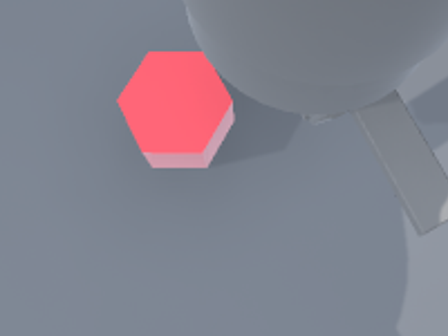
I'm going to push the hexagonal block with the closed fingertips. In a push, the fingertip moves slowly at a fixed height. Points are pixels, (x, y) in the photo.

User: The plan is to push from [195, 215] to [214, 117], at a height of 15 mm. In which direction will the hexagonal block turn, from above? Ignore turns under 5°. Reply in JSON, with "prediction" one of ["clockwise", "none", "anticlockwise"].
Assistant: {"prediction": "anticlockwise"}

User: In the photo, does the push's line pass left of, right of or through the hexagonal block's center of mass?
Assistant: Right of it

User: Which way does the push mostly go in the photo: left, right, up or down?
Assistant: up
